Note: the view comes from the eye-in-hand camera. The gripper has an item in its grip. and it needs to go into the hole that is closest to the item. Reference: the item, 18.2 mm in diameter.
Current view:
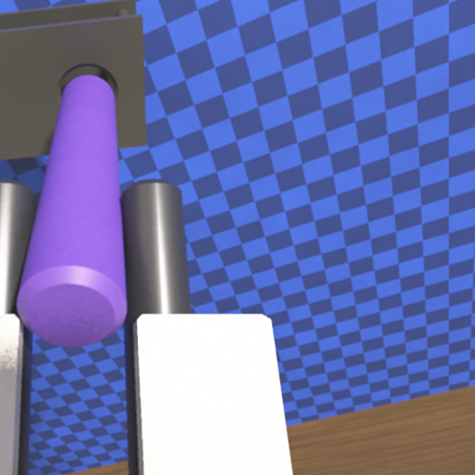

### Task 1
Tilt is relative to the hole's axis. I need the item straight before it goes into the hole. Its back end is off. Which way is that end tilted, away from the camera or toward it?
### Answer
Toward the camera.
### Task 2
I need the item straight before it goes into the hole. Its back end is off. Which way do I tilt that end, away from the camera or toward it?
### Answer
Away from the camera.
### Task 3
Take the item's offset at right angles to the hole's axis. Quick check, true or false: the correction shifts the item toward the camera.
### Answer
False
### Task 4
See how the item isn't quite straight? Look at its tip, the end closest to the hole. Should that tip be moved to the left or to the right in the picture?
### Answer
Left
